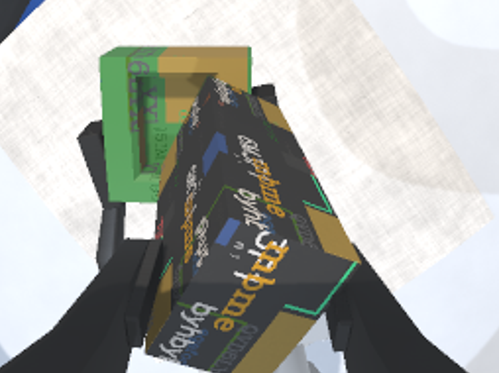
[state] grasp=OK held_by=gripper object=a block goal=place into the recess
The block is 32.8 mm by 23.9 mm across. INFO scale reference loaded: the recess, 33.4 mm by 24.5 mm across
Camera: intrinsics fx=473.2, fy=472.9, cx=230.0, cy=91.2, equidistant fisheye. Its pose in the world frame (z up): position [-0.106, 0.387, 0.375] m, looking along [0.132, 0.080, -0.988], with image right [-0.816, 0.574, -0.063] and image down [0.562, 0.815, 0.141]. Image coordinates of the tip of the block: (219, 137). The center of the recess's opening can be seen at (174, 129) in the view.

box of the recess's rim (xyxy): [134, 78, 212, 178]
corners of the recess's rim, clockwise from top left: (134, 78), (212, 79), (212, 178), (139, 176)
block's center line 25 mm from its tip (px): (225, 176)
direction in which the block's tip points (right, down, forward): [-0.09, -0.31, 0.95]
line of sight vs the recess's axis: 20°
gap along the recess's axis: 7.2 mm
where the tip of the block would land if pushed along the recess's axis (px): (220, 130)
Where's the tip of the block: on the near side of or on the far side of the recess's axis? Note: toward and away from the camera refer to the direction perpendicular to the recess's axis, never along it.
near side
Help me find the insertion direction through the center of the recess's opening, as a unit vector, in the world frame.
[-0.03, -0.10, -0.99]
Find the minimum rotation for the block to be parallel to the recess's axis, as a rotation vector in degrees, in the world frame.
[7, 3, -1]
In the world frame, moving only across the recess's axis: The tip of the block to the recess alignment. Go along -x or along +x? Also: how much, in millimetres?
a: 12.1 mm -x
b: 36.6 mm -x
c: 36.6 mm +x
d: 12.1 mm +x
d
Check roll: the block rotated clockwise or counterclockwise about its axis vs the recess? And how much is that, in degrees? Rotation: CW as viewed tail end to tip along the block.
26° clockwise
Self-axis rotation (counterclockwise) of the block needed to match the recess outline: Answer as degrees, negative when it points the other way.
26
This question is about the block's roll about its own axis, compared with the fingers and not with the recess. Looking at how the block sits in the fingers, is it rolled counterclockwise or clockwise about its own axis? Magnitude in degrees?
27° clockwise
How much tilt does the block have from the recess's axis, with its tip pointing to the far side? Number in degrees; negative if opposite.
-2
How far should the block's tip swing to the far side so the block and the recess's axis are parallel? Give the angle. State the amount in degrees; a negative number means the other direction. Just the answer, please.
2
